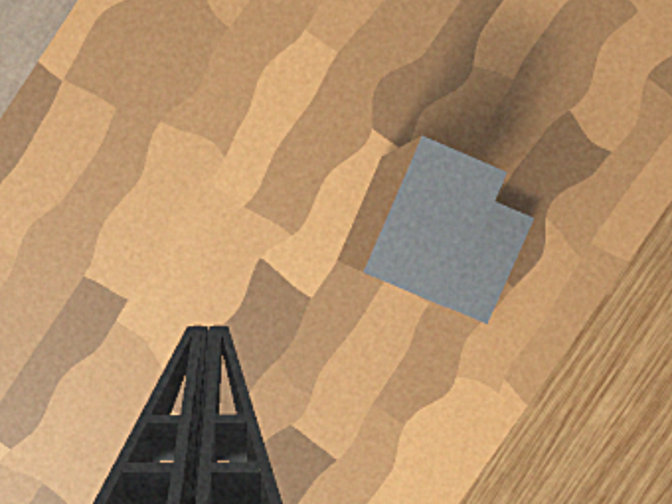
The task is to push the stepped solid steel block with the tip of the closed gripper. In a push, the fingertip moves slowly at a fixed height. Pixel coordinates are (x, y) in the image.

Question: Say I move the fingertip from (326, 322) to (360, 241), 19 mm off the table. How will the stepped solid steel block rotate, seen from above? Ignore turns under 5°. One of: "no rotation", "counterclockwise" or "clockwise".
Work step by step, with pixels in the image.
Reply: In the image, it goes mostly up.
The center of mass is at (419, 227). Projected to the push's height, it's at (411, 227).
The push's line passes left of the center of mass.
Pushing up, left of the center of mass, turns it clockwise.
Answer: clockwise
